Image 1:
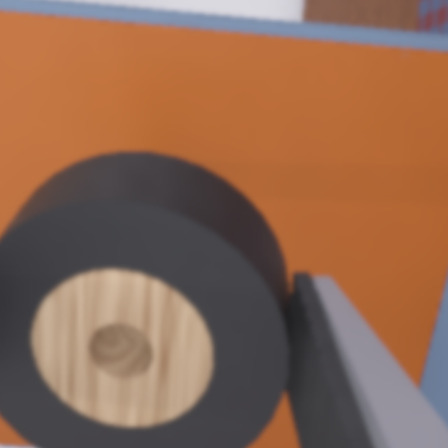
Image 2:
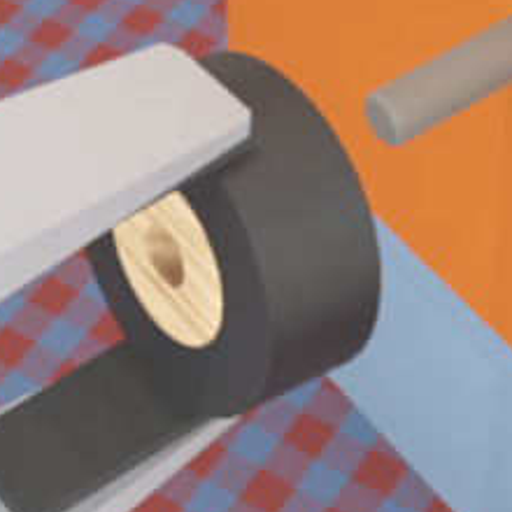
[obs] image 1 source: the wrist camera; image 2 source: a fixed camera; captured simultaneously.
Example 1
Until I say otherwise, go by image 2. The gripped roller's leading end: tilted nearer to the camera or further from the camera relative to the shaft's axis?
Further
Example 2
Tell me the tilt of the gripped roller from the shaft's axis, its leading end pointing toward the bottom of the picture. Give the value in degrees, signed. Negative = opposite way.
5
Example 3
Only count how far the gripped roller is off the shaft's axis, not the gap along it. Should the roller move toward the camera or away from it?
away
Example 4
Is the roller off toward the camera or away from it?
toward
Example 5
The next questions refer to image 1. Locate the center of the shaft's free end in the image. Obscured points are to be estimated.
(143, 240)
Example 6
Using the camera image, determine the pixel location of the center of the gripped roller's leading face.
(143, 282)
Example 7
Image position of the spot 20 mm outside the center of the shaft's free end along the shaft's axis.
(141, 300)
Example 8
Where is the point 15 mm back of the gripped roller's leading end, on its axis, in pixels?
(125, 338)
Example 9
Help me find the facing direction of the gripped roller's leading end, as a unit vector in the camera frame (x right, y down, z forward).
[0.16, -0.34, 0.93]
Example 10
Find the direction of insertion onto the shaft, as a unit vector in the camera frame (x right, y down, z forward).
[0.01, -0.36, 0.93]
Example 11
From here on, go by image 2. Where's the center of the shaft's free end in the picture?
(379, 122)
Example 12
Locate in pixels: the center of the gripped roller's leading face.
(275, 208)
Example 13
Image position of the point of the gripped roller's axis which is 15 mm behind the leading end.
(183, 247)
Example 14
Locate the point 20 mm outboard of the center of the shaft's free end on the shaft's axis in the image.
(263, 187)
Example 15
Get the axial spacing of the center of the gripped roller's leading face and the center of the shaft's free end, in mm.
20.9 mm
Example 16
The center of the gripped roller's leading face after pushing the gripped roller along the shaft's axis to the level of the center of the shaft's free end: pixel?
(397, 139)
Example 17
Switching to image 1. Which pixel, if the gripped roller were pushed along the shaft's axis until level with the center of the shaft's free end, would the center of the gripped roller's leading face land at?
(145, 221)
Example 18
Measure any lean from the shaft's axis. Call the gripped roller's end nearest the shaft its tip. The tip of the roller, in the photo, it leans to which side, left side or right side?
right
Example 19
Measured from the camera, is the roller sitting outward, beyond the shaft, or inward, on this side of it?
Inward
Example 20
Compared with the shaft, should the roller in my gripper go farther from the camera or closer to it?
It should go farther from the camera.
